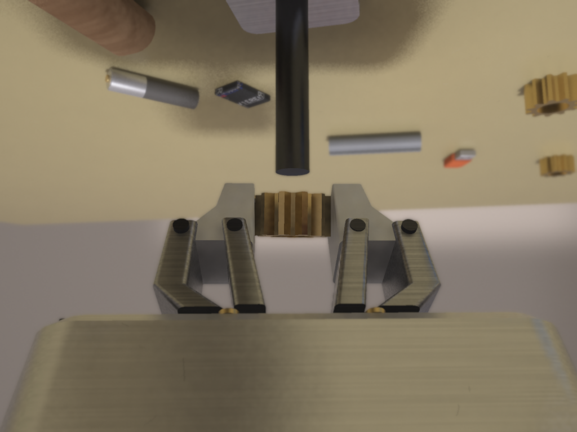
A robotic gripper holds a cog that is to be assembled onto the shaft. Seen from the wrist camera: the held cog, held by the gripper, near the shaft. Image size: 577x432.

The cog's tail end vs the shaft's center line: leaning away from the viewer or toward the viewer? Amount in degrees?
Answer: away, 3°

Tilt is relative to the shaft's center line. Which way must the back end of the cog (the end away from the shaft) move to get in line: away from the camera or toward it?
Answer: Toward it

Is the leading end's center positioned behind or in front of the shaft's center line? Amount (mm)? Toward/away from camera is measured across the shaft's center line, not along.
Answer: behind, 4.3 mm

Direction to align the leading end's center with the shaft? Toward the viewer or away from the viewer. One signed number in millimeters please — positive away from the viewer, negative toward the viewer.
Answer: -4.3
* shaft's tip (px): [292, 172]
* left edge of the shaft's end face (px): [275, 172]
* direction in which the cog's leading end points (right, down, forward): [0.01, -1.00, 0.09]
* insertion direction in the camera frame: [0.00, -0.99, 0.14]

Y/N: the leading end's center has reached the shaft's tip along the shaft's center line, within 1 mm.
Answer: no
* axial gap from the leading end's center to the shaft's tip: 7.2 mm
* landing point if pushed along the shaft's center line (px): [292, 175]
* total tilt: 3°
